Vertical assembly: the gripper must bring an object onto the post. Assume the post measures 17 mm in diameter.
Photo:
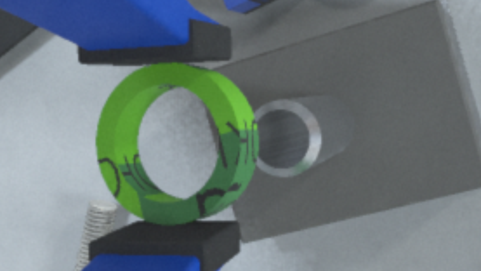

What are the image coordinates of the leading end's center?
[186, 142]
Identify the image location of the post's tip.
[280, 139]
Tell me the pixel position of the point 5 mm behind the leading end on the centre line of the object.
[176, 143]
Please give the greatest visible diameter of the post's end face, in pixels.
60 px
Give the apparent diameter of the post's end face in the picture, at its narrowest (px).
58 px
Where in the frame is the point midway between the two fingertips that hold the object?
[182, 142]
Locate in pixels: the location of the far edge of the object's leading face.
[122, 160]
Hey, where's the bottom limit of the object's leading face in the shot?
[203, 218]
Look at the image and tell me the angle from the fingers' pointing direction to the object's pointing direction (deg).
9°
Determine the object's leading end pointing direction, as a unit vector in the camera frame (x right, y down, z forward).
[0.42, -0.01, 0.91]
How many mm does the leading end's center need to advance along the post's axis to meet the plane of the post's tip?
Unclear from nearly end-on: roughly 4 to 24 mm. A side view would settle it.
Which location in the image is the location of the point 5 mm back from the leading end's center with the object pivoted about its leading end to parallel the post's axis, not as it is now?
[178, 144]
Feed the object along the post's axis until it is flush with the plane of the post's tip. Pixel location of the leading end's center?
[205, 138]
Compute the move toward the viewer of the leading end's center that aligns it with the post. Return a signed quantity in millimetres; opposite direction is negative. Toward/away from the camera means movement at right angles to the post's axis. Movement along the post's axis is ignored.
+17
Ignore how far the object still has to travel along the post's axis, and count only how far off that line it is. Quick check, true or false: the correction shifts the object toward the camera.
True
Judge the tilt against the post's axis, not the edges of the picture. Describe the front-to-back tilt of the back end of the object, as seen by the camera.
Leaning away from the camera
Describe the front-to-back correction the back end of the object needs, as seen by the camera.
Leaning toward the camera
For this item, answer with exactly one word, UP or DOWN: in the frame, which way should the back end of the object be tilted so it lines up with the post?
DOWN
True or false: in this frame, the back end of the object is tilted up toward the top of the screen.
True
